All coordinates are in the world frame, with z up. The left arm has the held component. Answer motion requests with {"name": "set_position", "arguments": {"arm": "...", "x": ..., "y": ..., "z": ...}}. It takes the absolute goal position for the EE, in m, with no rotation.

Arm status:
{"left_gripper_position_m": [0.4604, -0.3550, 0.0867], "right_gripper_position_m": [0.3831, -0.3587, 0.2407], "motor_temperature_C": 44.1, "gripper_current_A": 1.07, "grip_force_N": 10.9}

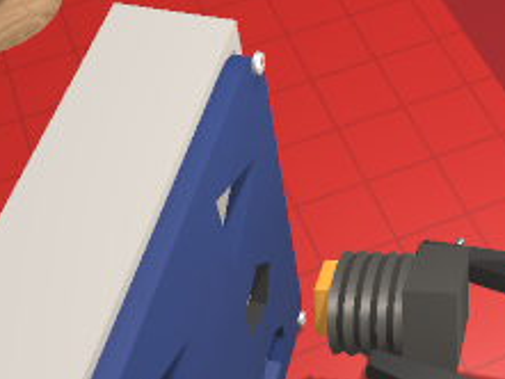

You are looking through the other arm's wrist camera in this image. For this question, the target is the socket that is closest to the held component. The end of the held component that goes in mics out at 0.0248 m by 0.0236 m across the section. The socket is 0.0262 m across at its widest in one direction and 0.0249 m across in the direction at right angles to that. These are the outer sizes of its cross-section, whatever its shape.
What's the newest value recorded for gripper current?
1.07 A
